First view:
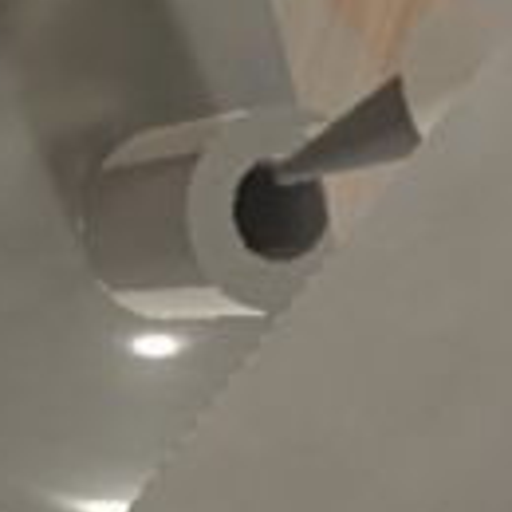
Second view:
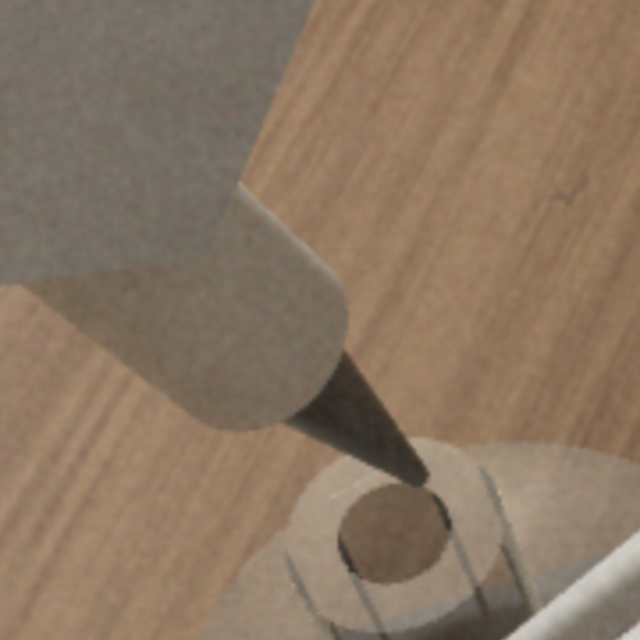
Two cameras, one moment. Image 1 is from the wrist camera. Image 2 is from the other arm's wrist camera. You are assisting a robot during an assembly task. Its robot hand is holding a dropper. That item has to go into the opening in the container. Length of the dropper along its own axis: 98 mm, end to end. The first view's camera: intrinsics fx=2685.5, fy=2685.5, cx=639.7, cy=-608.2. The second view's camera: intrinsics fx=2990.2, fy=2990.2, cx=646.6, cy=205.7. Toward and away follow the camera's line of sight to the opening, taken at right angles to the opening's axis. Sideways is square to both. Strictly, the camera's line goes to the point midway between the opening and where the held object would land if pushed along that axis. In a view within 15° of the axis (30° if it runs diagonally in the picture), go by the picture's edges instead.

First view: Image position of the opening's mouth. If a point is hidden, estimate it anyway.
[281, 207]
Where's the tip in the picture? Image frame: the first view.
[282, 173]
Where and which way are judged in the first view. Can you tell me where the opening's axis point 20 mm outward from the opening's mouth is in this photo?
[407, 191]
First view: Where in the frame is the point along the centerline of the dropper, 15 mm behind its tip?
[415, 113]
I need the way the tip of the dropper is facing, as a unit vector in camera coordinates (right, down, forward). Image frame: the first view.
[-0.62, 0.43, 0.66]
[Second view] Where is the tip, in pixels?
[418, 476]
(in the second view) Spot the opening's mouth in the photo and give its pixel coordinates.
[394, 532]
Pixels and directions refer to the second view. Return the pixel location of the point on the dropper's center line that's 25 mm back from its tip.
[223, 309]
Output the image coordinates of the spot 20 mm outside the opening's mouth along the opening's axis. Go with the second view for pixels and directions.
[312, 352]
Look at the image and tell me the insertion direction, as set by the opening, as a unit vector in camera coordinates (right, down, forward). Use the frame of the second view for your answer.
[0.16, 0.58, 0.80]
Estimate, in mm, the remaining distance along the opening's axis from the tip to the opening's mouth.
9 mm
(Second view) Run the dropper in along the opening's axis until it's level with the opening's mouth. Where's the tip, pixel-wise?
[452, 555]
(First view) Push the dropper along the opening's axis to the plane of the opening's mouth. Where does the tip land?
[229, 182]
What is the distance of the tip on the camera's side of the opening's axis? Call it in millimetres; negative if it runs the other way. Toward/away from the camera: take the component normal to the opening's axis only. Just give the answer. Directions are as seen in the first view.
+4
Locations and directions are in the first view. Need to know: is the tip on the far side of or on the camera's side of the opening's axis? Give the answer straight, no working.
Camera's side
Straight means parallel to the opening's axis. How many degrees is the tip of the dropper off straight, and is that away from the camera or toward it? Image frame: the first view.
11°, toward the camera
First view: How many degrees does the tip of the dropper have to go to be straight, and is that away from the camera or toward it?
11°, away from the camera
